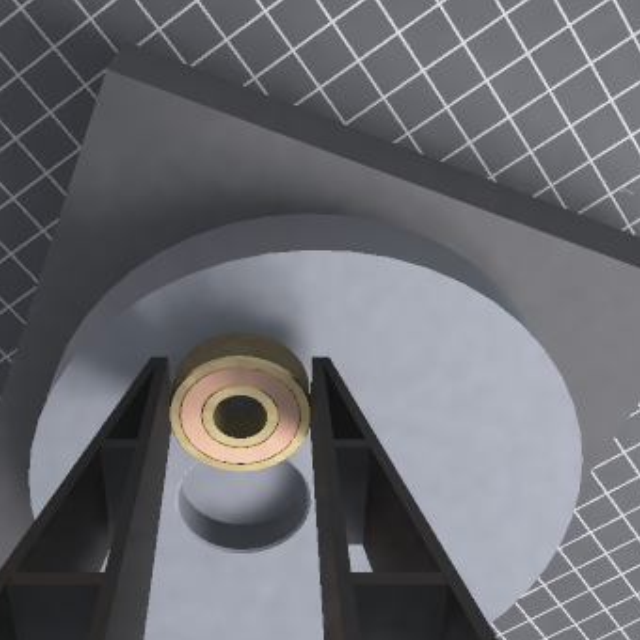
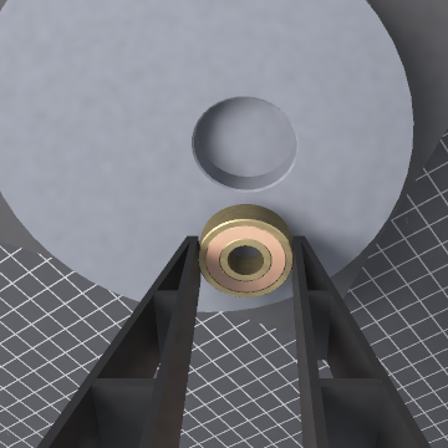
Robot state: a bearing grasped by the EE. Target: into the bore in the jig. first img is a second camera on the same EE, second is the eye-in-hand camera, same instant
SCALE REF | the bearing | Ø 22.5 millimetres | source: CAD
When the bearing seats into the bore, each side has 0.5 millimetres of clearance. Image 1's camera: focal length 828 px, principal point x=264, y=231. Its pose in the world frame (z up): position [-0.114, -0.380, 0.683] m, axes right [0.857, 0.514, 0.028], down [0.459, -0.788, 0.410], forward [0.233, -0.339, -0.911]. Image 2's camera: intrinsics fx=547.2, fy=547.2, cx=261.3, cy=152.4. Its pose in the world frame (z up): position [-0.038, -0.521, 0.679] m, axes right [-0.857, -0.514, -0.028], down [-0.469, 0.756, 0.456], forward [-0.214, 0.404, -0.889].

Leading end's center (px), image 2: x=246, y=243
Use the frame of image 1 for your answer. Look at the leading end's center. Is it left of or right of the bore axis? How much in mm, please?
0 mm
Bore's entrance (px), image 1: x=243, y=502
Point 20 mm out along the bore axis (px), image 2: x=239, y=192
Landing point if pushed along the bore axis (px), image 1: x=241, y=383
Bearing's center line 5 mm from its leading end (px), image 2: x=245, y=255
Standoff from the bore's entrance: 2 mm
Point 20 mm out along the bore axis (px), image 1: x=243, y=592
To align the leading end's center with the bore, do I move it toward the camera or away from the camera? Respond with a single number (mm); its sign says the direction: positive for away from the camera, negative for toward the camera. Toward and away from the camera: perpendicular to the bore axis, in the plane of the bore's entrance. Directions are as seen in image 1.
+25
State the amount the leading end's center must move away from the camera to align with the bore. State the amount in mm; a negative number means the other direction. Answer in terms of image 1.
+25
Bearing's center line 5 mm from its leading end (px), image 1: x=240, y=409
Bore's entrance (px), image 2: x=245, y=146
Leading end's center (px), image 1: x=241, y=390
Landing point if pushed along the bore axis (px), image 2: x=246, y=238
